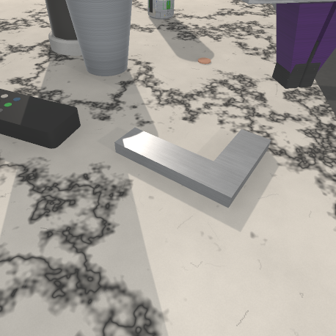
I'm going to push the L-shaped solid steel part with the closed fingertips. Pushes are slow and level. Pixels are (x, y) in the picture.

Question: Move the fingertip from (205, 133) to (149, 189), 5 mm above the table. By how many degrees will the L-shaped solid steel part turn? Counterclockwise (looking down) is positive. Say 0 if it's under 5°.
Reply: 47
